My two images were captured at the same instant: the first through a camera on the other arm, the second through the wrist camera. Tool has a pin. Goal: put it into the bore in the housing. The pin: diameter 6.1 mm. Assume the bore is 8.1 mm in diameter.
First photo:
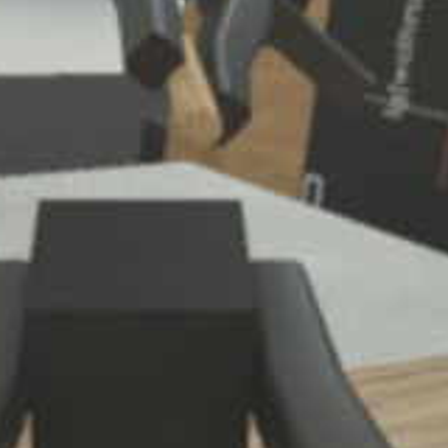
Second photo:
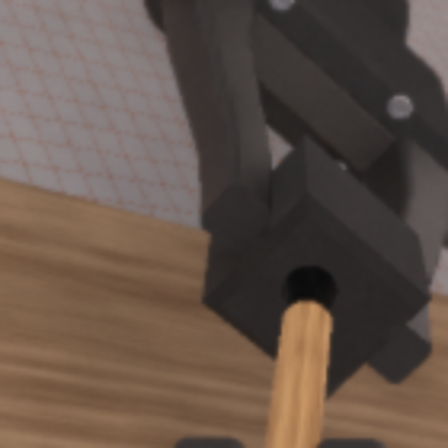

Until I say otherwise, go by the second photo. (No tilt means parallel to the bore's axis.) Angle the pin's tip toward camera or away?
away
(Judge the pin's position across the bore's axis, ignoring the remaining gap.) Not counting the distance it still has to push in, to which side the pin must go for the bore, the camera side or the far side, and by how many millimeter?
To the far side, 8.9 mm.
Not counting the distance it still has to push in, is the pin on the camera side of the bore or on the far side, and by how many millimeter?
On the camera side, 8.9 mm.
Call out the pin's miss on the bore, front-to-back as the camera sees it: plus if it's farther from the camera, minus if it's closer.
-8.9 mm
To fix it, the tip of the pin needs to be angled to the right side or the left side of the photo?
It needs to be angled to the left side.
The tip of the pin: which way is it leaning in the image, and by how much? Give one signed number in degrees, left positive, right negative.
-5°
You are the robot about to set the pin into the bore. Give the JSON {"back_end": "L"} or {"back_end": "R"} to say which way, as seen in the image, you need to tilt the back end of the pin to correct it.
{"back_end": "R"}
